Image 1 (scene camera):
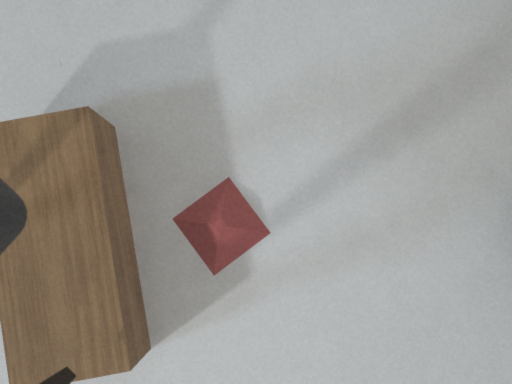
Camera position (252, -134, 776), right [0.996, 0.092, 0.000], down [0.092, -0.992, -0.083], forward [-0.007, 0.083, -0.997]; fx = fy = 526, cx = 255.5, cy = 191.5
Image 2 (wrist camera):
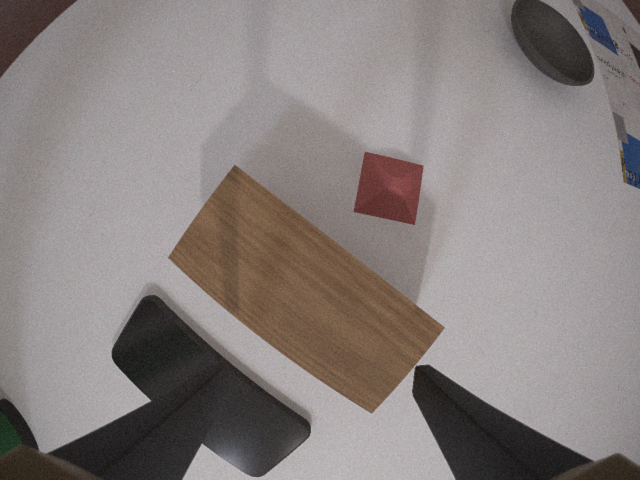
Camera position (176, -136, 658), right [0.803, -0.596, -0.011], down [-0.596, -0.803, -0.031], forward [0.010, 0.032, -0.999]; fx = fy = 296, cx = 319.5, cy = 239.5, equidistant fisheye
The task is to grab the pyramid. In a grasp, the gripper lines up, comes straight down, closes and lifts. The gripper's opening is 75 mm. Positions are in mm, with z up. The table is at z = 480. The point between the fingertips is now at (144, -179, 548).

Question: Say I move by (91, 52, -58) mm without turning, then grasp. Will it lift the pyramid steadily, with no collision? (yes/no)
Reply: no
